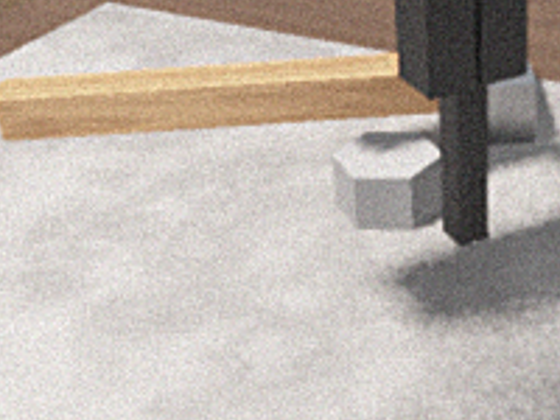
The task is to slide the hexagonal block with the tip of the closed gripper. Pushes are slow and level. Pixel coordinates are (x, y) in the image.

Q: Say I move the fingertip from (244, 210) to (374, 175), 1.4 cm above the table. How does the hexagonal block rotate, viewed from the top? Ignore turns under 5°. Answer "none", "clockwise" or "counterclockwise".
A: none
